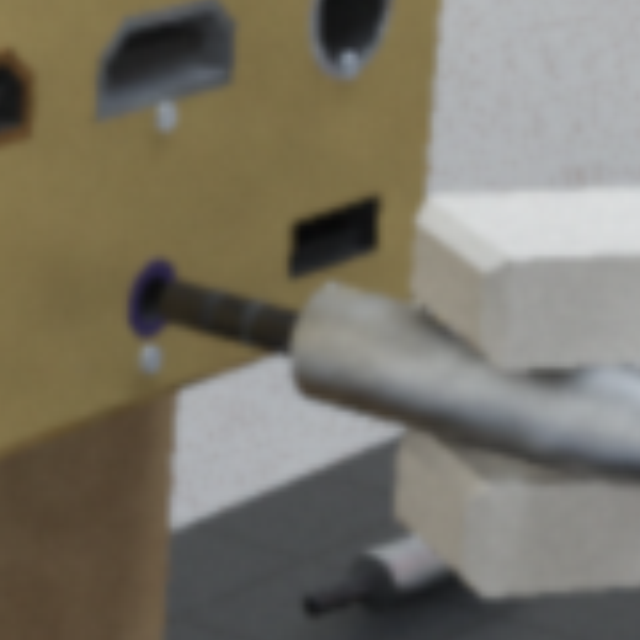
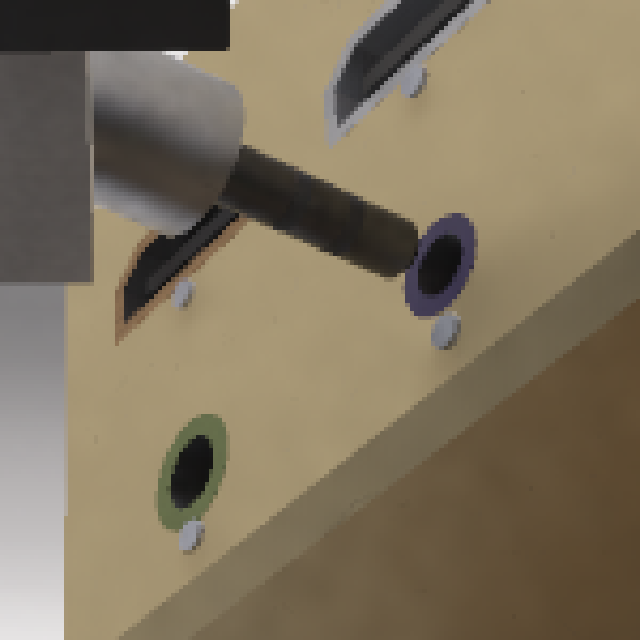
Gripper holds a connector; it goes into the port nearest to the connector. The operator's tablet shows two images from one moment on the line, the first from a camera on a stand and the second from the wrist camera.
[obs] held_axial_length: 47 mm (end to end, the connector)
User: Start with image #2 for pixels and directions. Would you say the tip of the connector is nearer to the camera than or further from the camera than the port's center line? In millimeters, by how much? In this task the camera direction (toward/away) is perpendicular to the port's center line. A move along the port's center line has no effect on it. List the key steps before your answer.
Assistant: Image #2: tip at (405, 252), port at (440, 265)
Image #1: tip at (168, 300), port at (152, 298)
Let g be the gap along the axis, d the offset away from image #2's camera, and s the offset downward in image #2
s ≈ 0.2 mm
In image #2 it looks 2.0 mm out along the axis: 0.84 g + 0.54 d = 2.0
In image #1 it looks 1.2 mm out along the axis: 0.83 g - 0.5 d - 0.26 s = 1.2
Solving: g = 1.9 mm, d = 0.7 mm
Answer: further, 0.7 mm
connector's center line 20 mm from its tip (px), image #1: (393, 361)
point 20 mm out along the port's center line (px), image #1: (376, 361)
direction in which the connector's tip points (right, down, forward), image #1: [-0.87, -0.24, 0.44]
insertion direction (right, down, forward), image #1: [-0.87, -0.24, 0.44]
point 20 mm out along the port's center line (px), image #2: (138, 130)
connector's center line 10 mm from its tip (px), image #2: (257, 186)
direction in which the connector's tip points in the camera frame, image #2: [0.84, 0.36, 0.41]
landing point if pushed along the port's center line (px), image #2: (432, 264)
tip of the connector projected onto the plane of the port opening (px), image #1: (147, 294)
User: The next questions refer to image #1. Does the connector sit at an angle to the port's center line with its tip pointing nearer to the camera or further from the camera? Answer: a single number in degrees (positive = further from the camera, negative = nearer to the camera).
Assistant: 0
